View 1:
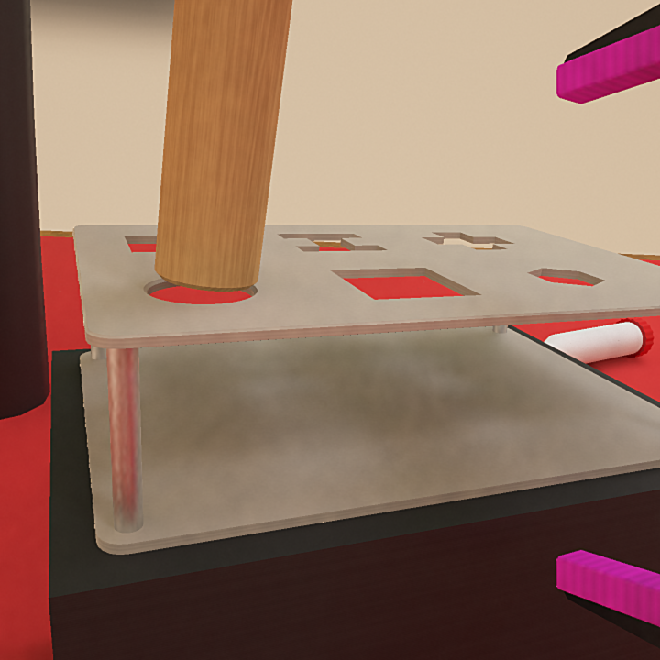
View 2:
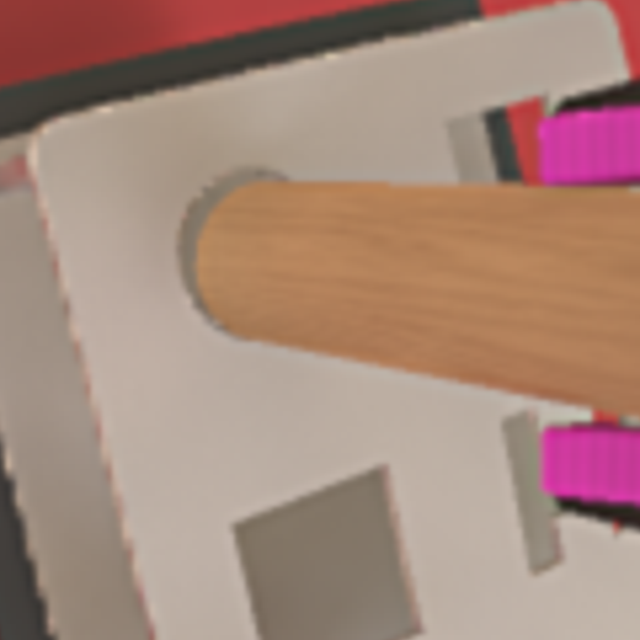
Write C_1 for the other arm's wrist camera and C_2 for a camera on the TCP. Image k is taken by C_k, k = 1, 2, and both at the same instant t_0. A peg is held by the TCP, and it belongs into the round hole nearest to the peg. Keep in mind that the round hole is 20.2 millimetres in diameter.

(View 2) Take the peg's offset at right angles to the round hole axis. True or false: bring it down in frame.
False
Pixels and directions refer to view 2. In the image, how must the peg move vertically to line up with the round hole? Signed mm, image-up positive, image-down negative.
+1.0 mm
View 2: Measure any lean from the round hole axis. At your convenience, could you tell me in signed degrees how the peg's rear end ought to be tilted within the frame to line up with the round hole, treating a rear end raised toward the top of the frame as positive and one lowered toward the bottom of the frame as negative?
+5°
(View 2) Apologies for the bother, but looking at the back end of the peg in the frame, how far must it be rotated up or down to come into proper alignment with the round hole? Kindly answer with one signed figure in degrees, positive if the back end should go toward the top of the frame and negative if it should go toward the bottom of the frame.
+5°
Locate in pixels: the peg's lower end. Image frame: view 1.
(206, 278)
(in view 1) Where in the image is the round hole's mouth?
(201, 288)
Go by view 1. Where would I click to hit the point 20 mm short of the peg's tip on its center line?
(217, 172)
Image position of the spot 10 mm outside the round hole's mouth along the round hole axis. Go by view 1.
(201, 236)
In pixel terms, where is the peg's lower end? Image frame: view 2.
(262, 261)
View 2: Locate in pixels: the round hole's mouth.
(254, 253)
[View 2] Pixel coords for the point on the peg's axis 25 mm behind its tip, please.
(379, 273)
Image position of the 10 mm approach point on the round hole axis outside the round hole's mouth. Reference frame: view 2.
(297, 250)
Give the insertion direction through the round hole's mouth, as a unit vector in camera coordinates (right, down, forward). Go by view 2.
[-0.37, 0.00, 0.93]
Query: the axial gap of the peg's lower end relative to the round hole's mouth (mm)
2.1
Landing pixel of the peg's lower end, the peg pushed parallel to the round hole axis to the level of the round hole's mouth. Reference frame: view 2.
(254, 261)
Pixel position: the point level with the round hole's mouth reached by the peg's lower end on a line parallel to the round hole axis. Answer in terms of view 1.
(206, 288)
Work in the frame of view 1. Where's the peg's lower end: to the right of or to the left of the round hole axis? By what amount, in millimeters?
1.0 mm right
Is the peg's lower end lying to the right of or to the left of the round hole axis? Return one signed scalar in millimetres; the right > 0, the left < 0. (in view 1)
1.0
